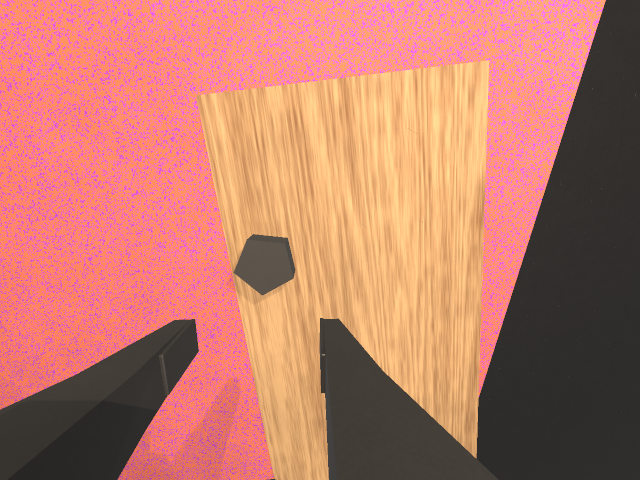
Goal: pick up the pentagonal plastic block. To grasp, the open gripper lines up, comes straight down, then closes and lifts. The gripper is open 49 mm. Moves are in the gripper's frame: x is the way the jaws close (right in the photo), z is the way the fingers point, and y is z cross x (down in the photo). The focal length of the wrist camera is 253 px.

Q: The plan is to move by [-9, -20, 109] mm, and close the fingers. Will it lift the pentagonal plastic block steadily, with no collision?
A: No.
